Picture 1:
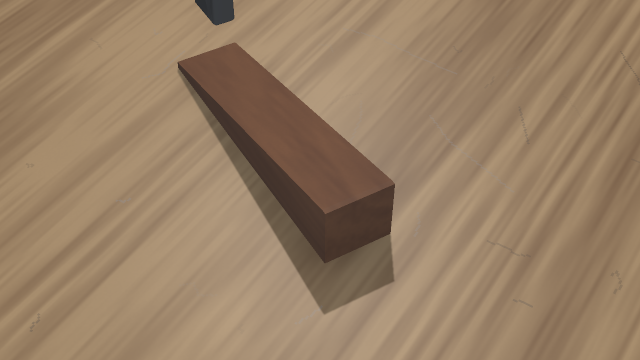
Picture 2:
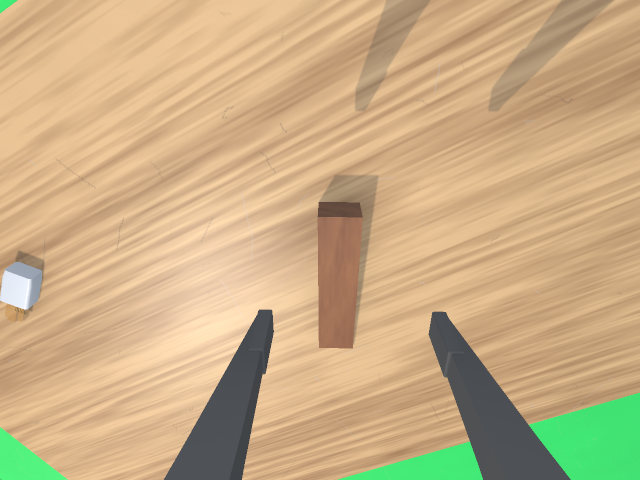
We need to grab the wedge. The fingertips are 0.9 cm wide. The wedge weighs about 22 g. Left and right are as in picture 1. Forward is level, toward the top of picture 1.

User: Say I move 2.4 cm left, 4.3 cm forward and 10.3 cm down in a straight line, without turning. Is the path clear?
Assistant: No.
